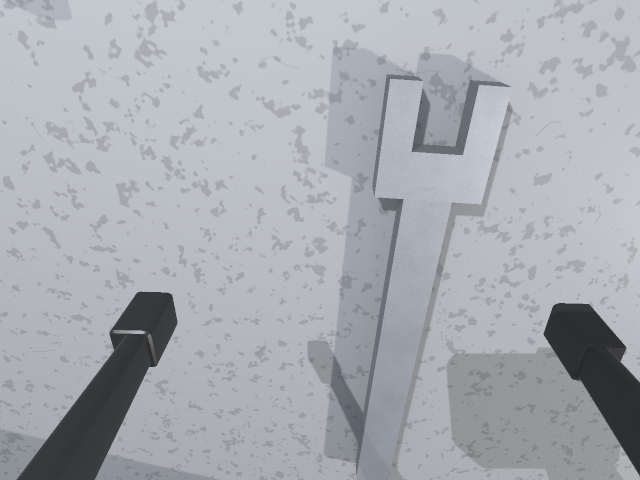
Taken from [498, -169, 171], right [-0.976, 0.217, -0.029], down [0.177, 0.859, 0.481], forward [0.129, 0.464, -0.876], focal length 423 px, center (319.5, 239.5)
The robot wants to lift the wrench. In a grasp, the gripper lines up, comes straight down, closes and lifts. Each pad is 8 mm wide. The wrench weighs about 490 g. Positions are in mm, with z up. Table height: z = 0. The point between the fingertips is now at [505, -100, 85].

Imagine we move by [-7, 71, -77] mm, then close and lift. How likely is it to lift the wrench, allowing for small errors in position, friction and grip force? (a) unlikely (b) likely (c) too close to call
b

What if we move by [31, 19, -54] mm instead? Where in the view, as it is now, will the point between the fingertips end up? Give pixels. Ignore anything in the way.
[283, 276]

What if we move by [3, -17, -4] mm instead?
[334, 253]

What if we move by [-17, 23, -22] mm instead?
[420, 317]

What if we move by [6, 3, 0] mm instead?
[338, 327]

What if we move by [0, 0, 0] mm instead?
[360, 314]

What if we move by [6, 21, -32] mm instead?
[347, 305]

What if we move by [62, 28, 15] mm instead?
[157, 462]
